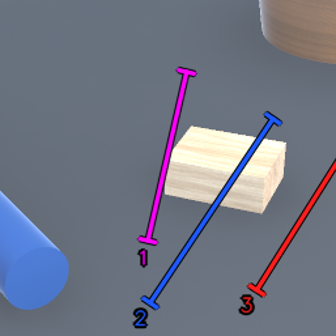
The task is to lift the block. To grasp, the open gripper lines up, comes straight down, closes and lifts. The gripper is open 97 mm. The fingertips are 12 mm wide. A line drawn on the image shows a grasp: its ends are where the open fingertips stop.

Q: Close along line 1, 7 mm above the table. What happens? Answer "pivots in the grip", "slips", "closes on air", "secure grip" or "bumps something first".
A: slips
